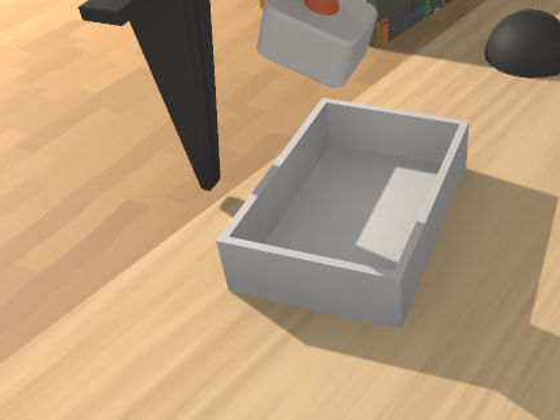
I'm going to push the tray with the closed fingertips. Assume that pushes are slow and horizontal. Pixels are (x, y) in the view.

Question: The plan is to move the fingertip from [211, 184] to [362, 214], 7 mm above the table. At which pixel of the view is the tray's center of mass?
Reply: [357, 207]

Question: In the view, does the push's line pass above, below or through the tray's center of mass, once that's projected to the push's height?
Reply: Through it

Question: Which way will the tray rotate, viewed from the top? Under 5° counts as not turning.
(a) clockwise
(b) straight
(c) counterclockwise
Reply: b
